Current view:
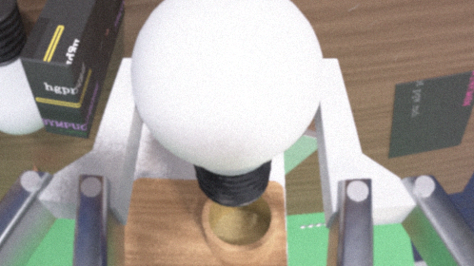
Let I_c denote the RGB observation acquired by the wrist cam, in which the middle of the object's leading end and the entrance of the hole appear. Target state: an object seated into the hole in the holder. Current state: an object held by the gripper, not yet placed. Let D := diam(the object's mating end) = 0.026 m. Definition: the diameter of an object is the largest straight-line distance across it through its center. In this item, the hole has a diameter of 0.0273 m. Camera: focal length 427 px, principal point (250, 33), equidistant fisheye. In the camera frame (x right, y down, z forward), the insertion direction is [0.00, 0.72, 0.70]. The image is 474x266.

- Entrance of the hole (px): (239, 216)
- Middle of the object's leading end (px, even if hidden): (233, 175)
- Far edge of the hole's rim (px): (238, 188)
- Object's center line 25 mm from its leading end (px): (231, 138)
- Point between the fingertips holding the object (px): (229, 72)
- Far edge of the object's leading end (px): (232, 147)
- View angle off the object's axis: 26.8 deg
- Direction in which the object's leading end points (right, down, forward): [0.00, 0.72, 0.70]
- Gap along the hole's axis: 41.5 mm
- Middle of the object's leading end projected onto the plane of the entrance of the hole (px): (237, 217)
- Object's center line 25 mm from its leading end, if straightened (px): (231, 138)
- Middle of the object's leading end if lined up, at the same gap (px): (237, 174)

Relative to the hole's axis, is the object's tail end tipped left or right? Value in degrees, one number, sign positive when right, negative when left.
0.0
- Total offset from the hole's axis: 1.4 mm
